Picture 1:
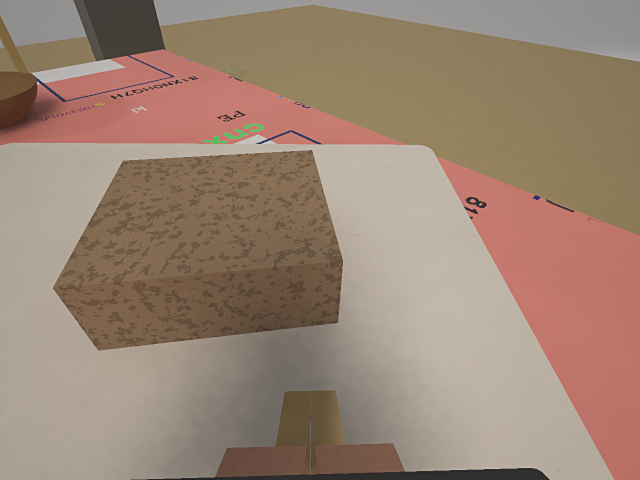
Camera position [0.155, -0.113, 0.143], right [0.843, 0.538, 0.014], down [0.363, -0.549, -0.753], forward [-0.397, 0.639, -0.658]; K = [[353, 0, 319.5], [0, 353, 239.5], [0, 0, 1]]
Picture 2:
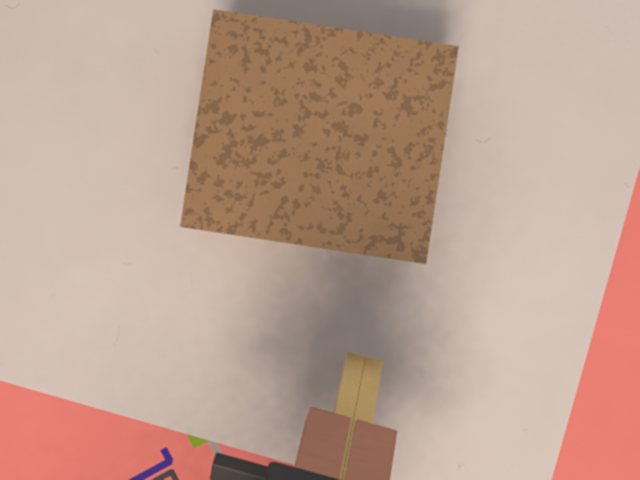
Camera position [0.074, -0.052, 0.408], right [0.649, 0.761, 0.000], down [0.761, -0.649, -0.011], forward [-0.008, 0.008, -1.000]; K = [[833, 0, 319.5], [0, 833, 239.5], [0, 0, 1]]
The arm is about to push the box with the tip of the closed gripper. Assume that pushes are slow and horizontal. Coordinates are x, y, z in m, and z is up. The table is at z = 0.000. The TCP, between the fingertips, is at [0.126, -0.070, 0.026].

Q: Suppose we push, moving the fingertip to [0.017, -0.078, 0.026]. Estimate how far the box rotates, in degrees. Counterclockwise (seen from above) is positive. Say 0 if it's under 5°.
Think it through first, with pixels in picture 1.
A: The push goes from [310, 405] to [92, 282].
In picture 1, it goes mostly left.
The center of mass is at [221, 235]. Projected to the push's height, it's at [220, 228].
The push's line passes below the center of mass.
Pushing left, below the center of mass, turns it clockwise.
Answer: -15
